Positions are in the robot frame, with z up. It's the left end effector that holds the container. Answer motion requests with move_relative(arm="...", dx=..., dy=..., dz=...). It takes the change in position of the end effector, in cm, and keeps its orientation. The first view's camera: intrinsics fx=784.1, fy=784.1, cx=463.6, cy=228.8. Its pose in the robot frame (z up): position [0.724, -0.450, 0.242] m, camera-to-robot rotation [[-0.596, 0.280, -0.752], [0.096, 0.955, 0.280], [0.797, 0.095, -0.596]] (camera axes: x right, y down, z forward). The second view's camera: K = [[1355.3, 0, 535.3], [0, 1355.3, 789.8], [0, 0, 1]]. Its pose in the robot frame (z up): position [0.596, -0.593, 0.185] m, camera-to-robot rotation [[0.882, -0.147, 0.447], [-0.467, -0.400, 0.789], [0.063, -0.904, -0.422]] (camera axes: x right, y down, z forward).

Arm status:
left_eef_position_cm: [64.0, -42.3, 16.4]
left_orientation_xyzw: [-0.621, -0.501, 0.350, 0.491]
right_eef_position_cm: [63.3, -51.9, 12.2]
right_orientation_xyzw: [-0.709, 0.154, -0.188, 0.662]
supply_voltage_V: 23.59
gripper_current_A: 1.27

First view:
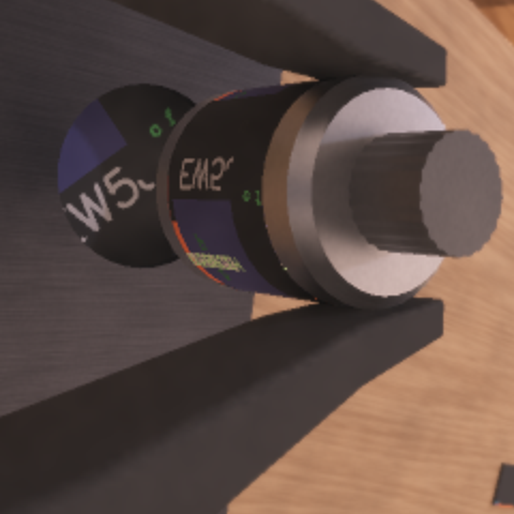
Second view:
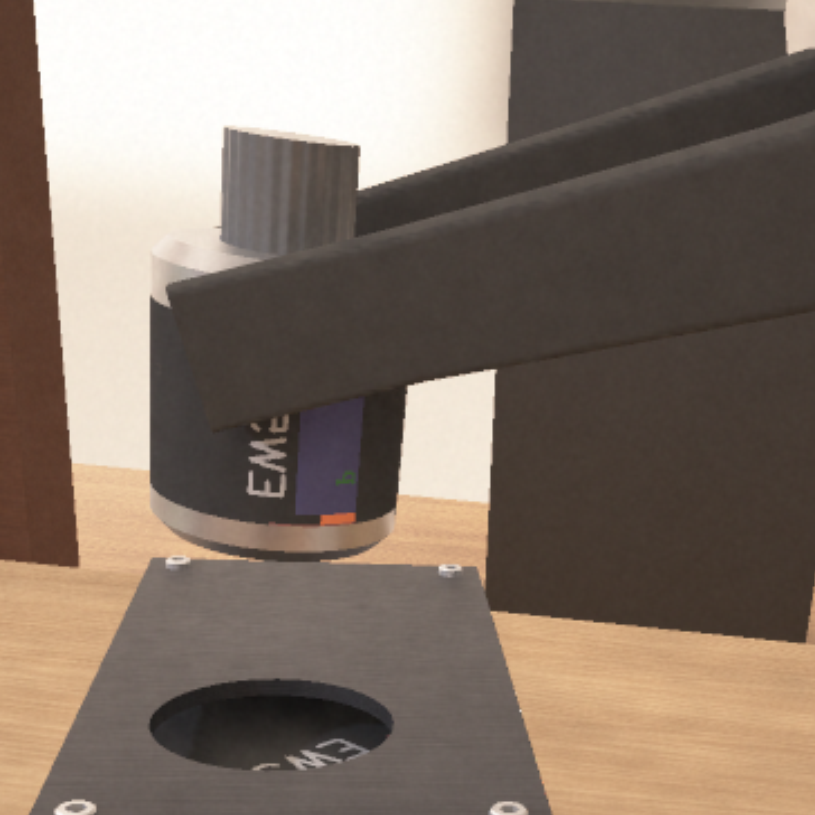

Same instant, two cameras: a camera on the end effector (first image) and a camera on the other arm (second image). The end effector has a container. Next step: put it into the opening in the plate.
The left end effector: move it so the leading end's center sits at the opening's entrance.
move_relative(arm="left", dx=-0.1, dy=-0.1, dz=-2.7)
